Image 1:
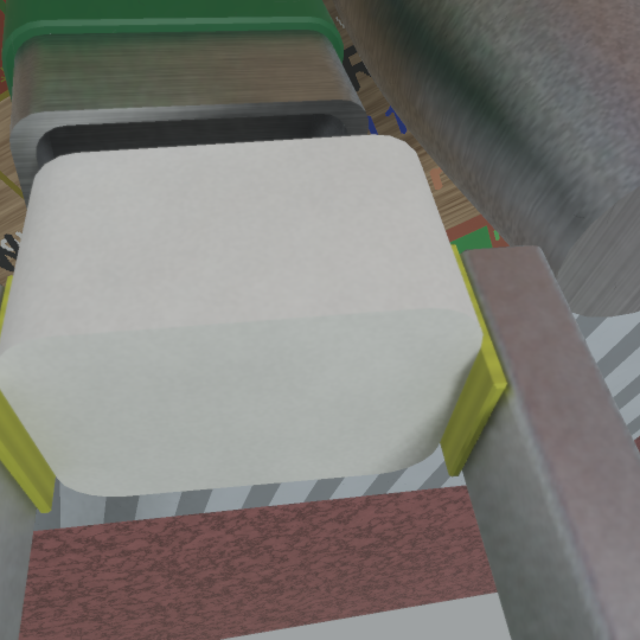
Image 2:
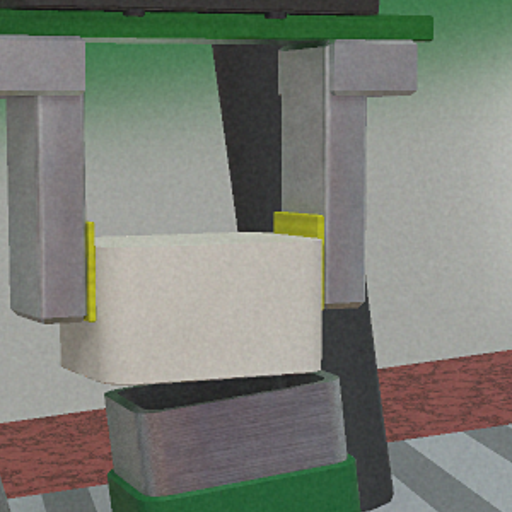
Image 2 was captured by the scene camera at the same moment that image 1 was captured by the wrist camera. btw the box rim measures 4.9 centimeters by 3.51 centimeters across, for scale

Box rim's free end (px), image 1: (199, 207)
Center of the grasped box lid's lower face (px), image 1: (234, 250)
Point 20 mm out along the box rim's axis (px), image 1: (219, 308)
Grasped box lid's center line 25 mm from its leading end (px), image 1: (245, 386)
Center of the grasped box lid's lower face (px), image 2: (189, 367)
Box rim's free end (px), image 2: (219, 385)
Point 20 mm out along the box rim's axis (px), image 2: (209, 300)
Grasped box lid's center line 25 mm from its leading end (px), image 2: (188, 260)
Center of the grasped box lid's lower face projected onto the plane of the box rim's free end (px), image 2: (191, 385)
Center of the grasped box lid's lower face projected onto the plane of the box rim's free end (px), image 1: (230, 231)

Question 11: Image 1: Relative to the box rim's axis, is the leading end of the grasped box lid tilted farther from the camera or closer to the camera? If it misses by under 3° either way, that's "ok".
ok

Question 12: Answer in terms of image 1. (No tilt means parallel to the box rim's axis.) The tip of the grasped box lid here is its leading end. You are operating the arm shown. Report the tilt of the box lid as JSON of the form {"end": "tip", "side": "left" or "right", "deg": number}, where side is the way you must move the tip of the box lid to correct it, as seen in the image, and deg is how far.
{"end": "tip", "side": "left", "deg": 6.6}

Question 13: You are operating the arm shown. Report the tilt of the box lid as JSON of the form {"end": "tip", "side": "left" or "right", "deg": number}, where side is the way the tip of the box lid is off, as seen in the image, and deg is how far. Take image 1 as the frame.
{"end": "tip", "side": "right", "deg": 6.6}

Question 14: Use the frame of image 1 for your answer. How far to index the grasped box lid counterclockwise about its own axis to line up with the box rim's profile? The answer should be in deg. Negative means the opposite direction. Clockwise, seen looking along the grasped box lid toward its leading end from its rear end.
-5.6

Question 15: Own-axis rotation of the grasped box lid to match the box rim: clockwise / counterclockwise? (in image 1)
Clockwise

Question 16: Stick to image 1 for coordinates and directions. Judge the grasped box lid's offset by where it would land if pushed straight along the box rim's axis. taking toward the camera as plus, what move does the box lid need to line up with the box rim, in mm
+6 mm

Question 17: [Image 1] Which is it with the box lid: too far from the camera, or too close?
Too far from the camera, 6 mm.

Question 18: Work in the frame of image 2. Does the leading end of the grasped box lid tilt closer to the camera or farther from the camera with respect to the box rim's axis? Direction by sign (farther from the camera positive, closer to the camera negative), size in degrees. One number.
-2.0

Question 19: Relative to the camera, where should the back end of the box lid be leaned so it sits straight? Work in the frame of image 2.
Toward the camera

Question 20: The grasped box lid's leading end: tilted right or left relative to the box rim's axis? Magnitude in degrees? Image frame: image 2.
Left, 6.4°
